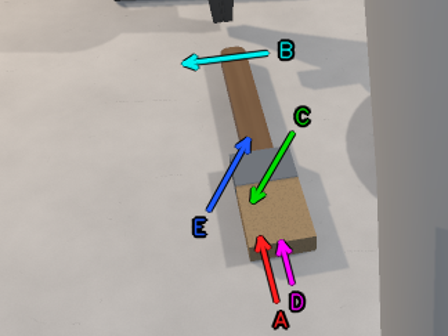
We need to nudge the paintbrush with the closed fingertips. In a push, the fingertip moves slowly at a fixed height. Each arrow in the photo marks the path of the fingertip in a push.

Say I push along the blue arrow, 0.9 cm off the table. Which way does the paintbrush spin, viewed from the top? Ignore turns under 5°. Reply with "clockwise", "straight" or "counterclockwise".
straight
